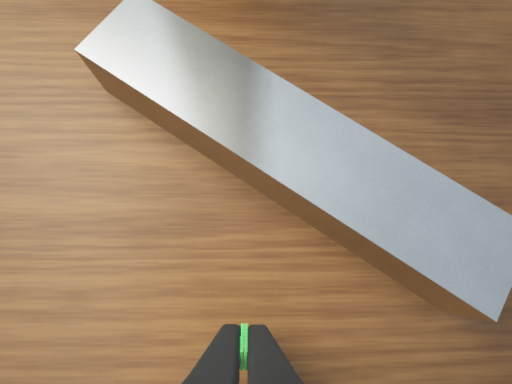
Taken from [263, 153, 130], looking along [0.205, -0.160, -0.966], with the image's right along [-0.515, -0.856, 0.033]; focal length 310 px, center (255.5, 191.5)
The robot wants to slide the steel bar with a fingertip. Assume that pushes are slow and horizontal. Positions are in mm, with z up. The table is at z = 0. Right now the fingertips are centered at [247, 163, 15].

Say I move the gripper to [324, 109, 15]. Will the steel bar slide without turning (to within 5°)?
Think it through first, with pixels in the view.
The push goes from [244, 331] to [261, 89].
In the view, it goes mostly up.
The center of mass is at [287, 149].
The push's line passes left of the center of mass.
Pushing up, left of the center of mass, turns it clockwise.
Answer: No

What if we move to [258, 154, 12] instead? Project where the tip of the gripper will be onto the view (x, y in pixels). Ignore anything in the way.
[251, 287]
